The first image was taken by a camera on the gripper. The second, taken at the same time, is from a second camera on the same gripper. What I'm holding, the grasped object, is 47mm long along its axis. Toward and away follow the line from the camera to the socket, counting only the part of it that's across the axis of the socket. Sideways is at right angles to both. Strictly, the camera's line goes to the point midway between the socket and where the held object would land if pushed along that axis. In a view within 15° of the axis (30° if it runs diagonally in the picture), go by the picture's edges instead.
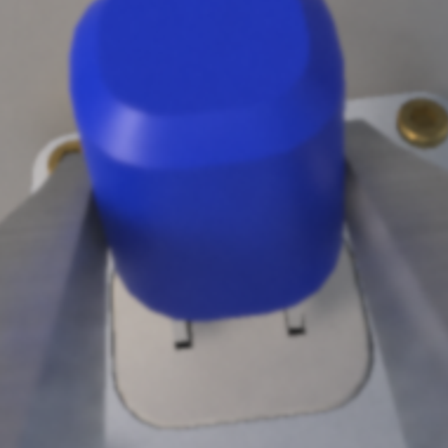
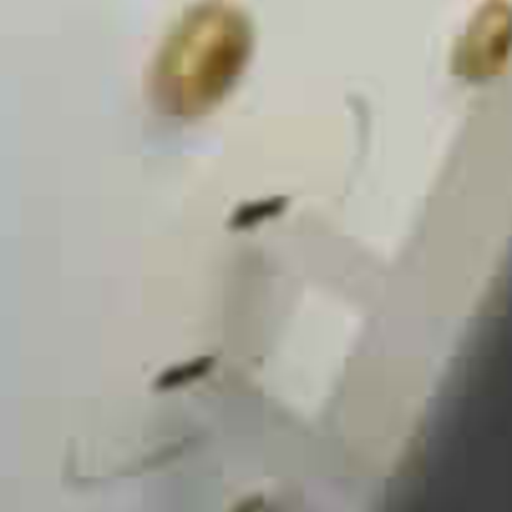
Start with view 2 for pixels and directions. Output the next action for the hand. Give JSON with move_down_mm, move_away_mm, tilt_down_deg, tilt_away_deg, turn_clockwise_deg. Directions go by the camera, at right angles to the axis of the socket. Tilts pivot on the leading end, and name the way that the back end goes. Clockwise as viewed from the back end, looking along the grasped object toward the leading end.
{"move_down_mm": 0.0, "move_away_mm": 0.2, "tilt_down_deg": 0, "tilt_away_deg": 0, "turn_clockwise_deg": 0}
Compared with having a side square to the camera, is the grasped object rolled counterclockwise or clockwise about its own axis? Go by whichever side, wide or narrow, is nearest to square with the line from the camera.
counterclockwise
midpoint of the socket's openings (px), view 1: (236, 312)
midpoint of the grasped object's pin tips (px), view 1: (235, 308)
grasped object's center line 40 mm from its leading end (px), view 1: (208, 87)
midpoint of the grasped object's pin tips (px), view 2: (236, 304)
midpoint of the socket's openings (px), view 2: (221, 294)
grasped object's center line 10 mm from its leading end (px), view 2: (360, 387)
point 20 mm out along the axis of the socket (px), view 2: (473, 462)
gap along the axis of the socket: 1 mm
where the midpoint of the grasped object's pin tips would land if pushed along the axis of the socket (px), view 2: (221, 293)
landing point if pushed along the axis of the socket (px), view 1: (236, 314)
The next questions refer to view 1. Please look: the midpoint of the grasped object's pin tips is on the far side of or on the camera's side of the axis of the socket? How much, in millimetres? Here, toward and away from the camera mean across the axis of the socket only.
0 mm
